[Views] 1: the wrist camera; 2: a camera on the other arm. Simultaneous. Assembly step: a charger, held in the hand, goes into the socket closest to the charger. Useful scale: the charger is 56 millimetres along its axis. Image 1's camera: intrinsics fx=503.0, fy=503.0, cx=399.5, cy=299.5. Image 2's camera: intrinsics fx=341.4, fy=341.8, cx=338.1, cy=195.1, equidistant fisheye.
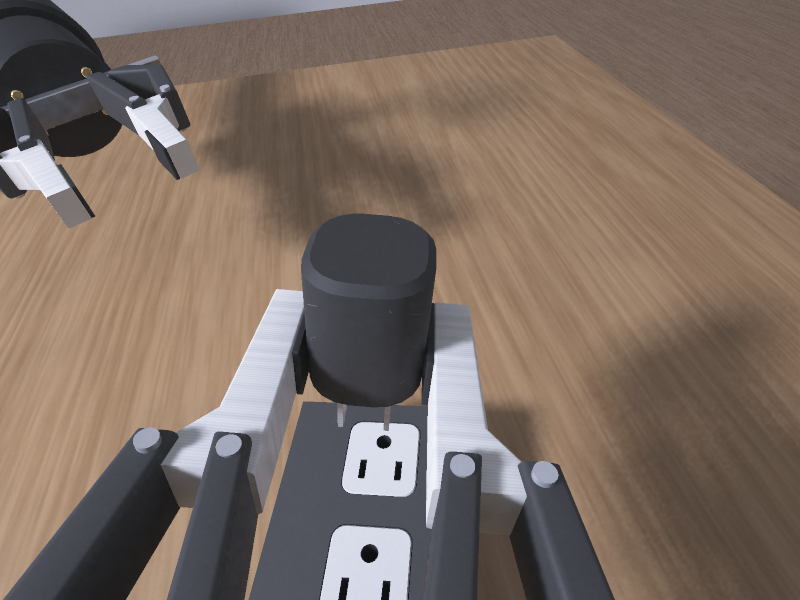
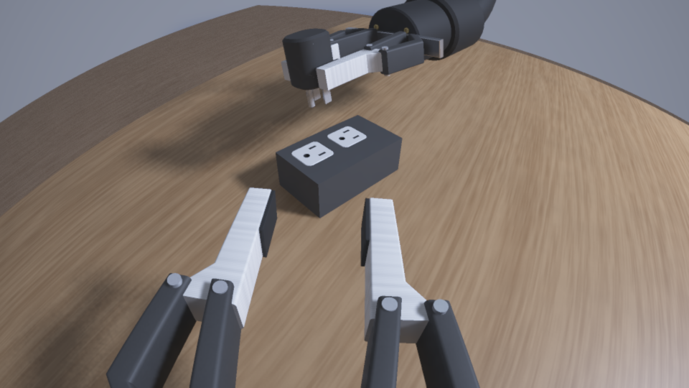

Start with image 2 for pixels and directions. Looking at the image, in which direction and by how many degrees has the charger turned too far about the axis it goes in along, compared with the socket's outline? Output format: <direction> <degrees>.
counterclockwise 2

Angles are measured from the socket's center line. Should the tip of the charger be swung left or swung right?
It should be swung left.

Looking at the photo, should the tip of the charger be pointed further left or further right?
It should be pointed further left.

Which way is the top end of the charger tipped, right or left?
It's tipped left.

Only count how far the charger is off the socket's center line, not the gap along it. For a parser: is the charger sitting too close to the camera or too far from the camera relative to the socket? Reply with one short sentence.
It is too far from the camera.

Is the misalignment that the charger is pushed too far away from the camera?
Yes

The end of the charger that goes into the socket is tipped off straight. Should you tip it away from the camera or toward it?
away

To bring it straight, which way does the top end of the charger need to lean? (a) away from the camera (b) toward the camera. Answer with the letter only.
b

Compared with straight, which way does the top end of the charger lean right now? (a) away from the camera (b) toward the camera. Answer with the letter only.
a

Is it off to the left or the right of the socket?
right

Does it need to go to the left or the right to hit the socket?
left
